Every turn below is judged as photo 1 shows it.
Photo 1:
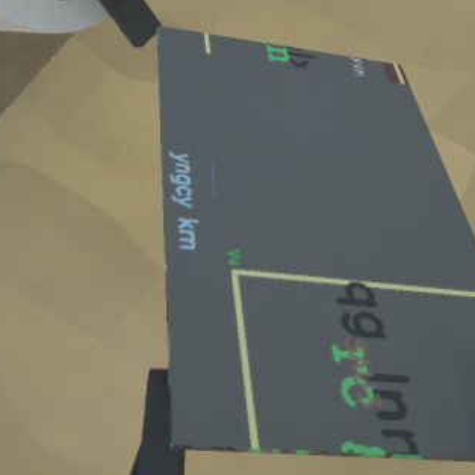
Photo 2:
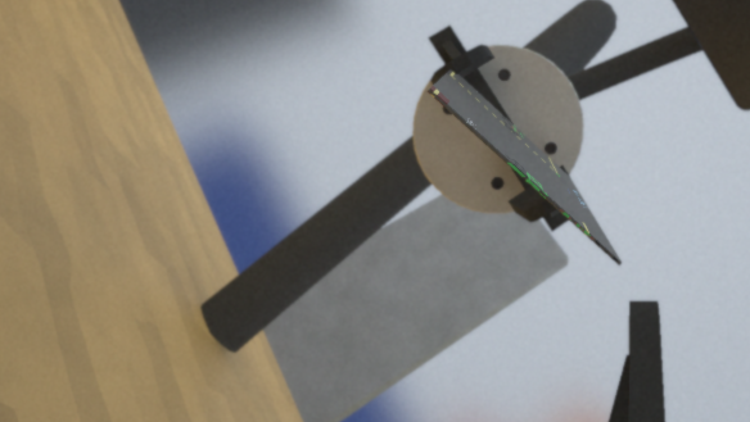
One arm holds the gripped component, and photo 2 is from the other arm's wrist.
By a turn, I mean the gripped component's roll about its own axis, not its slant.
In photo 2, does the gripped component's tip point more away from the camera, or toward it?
Toward
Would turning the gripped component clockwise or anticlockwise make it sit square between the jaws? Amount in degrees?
14° anticlockwise
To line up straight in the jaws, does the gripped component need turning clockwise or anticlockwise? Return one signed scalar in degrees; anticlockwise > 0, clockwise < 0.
14
